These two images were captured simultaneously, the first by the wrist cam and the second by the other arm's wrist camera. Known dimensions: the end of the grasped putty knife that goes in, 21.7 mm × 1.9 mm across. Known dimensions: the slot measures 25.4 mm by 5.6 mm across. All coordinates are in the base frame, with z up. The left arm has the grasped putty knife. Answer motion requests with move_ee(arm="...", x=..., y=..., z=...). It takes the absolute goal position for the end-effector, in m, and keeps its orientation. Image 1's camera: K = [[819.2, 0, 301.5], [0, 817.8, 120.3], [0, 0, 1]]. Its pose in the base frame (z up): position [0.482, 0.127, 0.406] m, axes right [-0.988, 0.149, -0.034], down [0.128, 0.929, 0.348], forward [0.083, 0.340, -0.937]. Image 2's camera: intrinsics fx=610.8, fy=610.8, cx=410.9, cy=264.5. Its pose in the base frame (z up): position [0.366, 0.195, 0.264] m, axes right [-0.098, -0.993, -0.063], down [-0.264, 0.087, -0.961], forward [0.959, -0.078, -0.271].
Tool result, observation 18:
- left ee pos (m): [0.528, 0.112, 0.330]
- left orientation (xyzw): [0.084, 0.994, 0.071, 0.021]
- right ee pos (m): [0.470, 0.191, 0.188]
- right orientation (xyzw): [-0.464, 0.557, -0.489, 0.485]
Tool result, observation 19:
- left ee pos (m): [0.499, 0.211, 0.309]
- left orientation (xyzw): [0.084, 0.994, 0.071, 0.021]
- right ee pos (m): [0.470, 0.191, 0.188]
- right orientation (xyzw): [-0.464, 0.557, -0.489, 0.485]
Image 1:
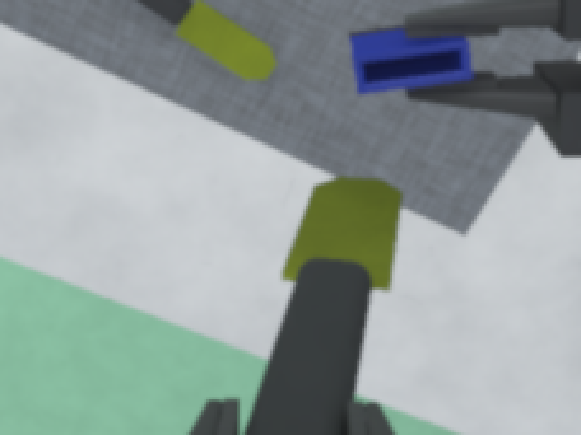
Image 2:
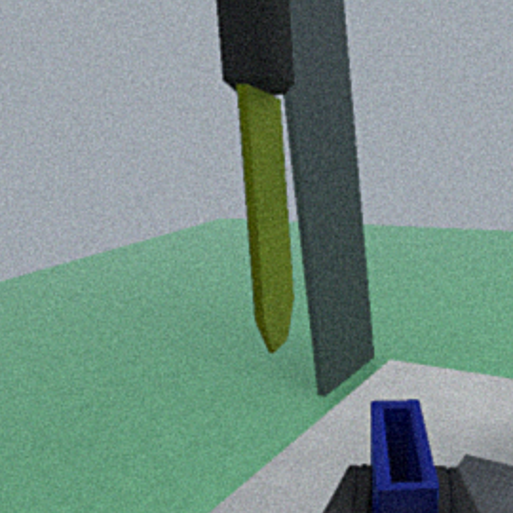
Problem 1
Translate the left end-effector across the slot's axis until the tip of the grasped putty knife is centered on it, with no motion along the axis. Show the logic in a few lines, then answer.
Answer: Now at [0.499, 0.211, 0.309]
Move by [-0.017, -0.024, -0.003]
x: 0.499 - 0.017 = 0.482
y: 0.211 - 0.024 = 0.187
z: 0.309 - 0.003 = 0.306
Answer: move_ee(arm="left", x=0.482, y=0.187, z=0.306)

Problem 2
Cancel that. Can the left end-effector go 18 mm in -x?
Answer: move_ee(arm="left", x=0.481, y=0.211, z=0.309)
